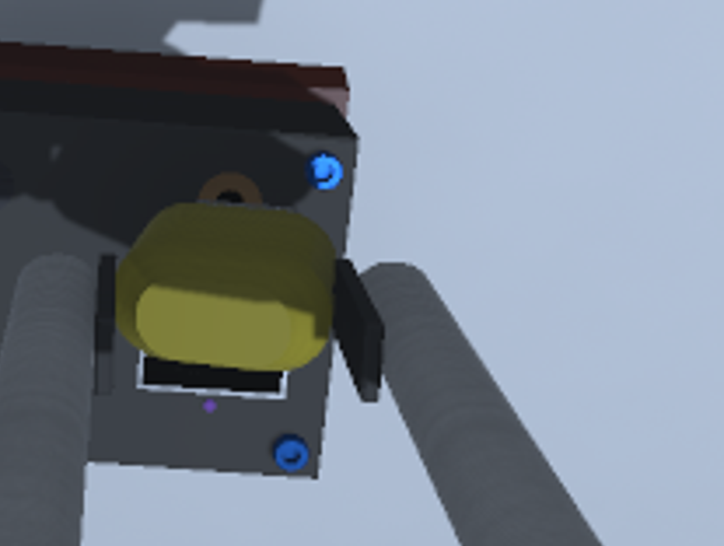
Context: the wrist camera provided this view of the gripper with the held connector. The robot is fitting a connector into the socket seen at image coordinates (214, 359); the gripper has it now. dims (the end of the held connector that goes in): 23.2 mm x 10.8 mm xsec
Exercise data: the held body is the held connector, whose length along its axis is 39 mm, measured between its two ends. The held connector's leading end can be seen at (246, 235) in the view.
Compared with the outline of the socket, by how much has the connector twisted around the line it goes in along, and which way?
Anticlockwise, 3°.

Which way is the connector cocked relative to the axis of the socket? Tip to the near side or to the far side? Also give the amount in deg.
7 deg to the far side

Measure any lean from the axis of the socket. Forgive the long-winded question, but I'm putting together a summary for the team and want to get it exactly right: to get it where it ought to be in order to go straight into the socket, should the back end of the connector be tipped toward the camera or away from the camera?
Away

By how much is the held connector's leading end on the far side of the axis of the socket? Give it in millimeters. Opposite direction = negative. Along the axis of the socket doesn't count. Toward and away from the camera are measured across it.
-21

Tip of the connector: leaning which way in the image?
Right

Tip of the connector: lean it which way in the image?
Left

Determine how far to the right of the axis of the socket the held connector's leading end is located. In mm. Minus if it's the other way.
9

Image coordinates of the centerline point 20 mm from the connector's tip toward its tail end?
(230, 275)

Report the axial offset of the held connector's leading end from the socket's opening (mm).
3

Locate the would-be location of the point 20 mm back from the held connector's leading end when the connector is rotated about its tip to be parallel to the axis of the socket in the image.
(260, 286)

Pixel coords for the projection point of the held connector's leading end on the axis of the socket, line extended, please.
(215, 366)

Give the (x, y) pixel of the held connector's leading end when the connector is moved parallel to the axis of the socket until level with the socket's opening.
(244, 229)
